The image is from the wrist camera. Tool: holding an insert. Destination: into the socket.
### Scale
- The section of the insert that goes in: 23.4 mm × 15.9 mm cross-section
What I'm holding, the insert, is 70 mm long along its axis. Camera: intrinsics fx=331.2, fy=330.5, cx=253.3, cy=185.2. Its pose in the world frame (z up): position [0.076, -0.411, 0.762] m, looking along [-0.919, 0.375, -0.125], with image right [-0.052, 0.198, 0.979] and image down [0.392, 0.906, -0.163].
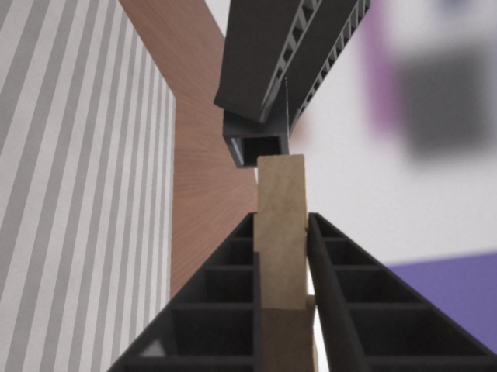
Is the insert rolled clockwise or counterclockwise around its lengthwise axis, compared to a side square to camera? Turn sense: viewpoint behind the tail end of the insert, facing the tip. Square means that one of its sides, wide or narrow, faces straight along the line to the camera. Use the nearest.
Counterclockwise

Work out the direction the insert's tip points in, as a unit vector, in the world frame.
[-0.60, -0.79, 0.13]

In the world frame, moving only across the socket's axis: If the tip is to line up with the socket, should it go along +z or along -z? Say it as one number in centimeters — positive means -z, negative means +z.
1.0

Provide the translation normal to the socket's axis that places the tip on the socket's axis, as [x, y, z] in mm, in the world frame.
[-5.5, 3.5, -10.2]

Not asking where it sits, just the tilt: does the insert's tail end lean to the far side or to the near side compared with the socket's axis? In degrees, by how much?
6.7 degrees to the far side

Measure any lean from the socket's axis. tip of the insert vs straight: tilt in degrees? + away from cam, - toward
-6.7°

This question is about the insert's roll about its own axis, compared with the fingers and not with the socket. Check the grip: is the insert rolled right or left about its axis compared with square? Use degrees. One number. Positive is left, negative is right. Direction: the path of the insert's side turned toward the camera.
10.3

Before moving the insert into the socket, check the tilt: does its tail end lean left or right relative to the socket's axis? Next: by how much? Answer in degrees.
0.3 degrees right

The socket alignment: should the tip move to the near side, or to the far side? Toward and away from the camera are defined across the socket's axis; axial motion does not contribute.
Far side

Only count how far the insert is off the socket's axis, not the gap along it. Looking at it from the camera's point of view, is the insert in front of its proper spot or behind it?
front
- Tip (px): [283, 164]
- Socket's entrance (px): [259, 152]
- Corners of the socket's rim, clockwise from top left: [233, 139], [278, 137], [281, 163], [243, 165]
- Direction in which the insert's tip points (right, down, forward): [0.00, -0.97, 0.23]
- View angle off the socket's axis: 64.1 degrees
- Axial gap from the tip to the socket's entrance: 0.9 cm
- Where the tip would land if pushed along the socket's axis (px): [283, 143]
